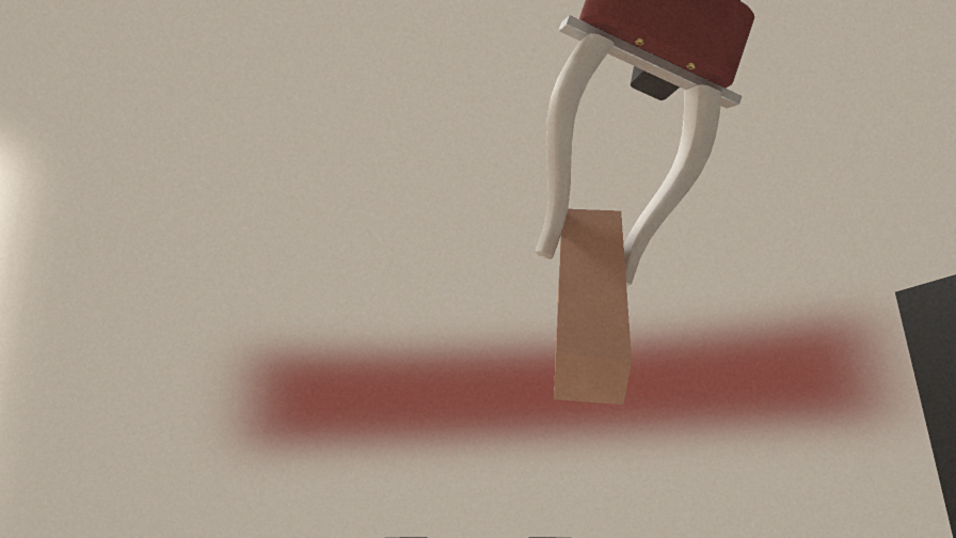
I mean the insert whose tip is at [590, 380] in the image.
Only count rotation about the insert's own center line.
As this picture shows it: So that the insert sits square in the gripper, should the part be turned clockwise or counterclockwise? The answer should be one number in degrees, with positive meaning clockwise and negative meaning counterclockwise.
25.9
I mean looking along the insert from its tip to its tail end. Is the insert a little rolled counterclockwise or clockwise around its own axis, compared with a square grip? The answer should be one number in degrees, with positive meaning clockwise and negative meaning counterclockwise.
-25.9
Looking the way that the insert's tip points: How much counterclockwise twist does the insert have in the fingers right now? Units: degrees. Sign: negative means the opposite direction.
-25.9
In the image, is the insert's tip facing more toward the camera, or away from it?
Toward
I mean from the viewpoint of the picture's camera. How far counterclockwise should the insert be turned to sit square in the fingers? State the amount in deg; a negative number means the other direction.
-25.9
